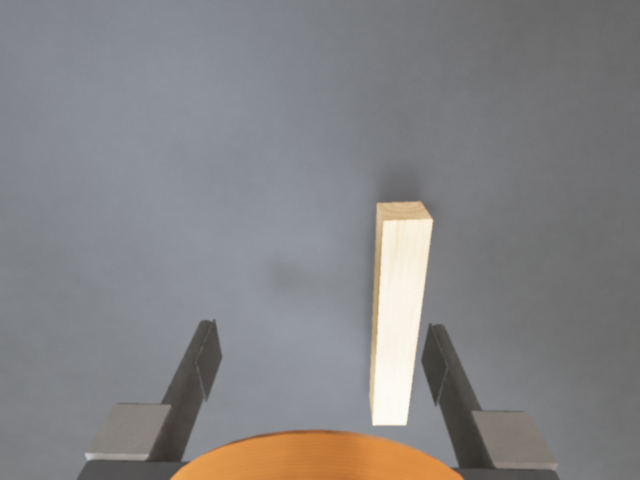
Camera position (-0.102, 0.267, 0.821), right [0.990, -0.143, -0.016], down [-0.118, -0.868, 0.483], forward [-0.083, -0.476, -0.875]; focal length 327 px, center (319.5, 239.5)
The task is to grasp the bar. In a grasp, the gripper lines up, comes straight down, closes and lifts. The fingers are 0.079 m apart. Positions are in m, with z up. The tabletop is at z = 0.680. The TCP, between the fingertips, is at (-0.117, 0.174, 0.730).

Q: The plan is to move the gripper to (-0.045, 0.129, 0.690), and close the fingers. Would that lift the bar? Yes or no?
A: No

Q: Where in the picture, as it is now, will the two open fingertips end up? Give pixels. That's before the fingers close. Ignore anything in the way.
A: (391, 330) and (539, 333)

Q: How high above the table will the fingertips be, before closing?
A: 0.010 m

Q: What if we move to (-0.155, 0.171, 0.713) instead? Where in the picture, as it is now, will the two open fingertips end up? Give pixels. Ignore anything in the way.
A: (149, 321) and (326, 324)

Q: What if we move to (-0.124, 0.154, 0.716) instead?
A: (225, 347) and (399, 350)

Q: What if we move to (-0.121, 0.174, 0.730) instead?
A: (207, 339) and (412, 343)

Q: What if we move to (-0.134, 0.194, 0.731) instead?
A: (156, 304) and (377, 308)
